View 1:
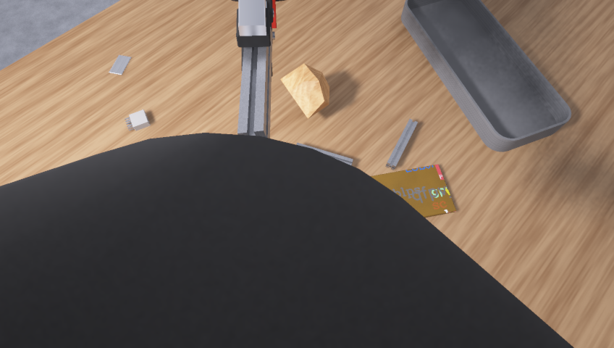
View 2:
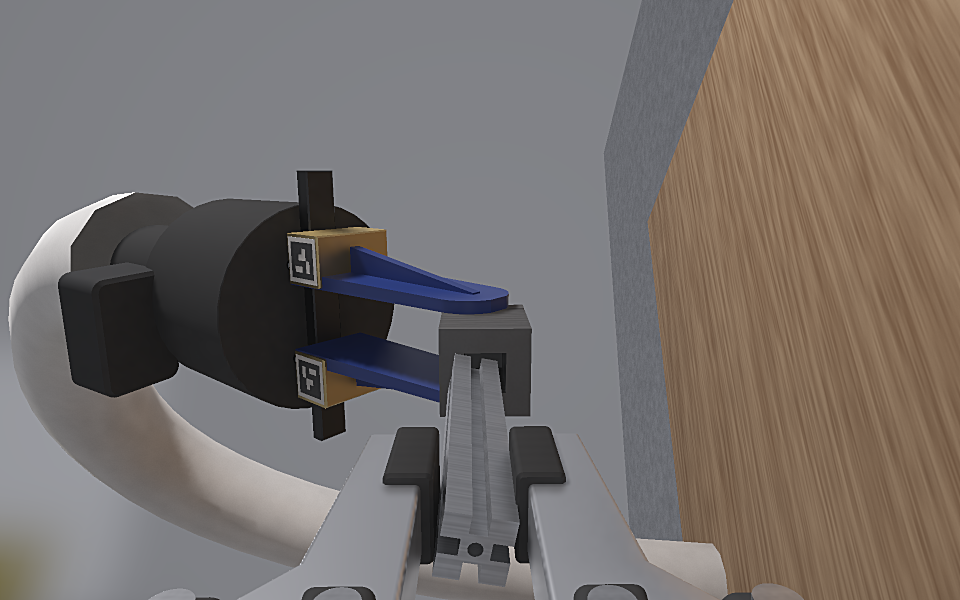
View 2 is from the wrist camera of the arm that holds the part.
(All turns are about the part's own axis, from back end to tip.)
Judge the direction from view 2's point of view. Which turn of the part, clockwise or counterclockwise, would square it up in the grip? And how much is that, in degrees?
counterclockwise, 11 deg

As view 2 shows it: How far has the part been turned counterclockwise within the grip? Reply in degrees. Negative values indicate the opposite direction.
-11
